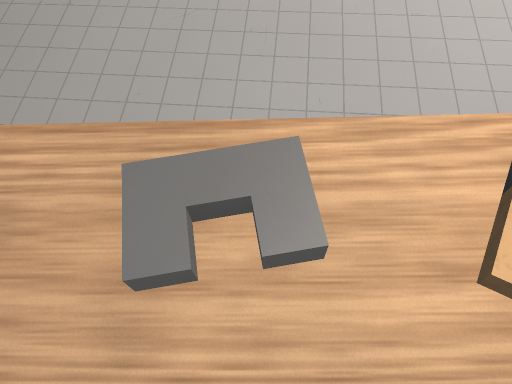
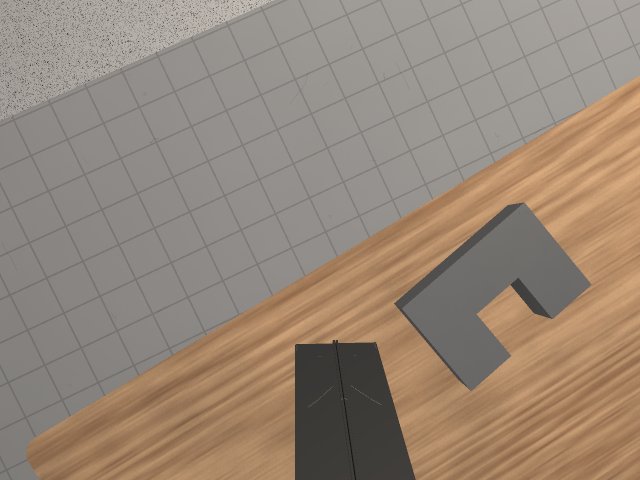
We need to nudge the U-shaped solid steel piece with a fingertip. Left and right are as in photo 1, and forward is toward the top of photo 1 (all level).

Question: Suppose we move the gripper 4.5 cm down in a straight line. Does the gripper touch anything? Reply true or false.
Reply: false
